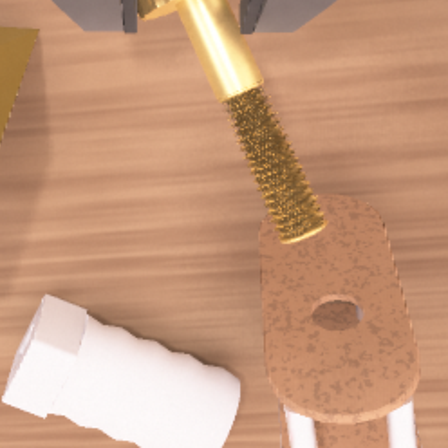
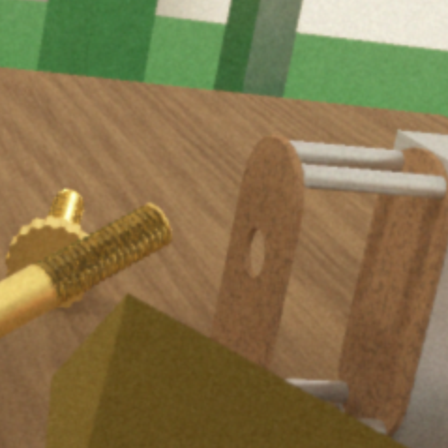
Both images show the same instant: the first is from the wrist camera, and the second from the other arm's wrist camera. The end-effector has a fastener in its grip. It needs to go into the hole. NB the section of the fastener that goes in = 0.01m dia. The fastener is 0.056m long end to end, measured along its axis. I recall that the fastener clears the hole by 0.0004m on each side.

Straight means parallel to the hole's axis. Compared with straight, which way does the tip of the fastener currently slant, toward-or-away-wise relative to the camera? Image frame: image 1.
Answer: Toward the camera
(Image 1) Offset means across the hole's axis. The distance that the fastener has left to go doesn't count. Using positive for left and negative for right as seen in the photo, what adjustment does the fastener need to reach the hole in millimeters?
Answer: -4.3 mm
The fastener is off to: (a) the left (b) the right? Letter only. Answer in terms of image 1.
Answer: a
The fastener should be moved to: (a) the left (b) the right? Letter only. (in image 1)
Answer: b
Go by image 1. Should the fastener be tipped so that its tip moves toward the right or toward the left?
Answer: Its tip should move toward the left.
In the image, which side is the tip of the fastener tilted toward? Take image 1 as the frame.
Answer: Right
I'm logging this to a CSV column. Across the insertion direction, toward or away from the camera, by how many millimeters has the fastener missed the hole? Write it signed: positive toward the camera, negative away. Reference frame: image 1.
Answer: 6.6
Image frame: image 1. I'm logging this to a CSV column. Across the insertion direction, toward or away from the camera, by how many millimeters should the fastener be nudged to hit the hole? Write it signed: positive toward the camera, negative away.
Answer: -6.6
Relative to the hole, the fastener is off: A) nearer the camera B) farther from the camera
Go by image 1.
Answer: A
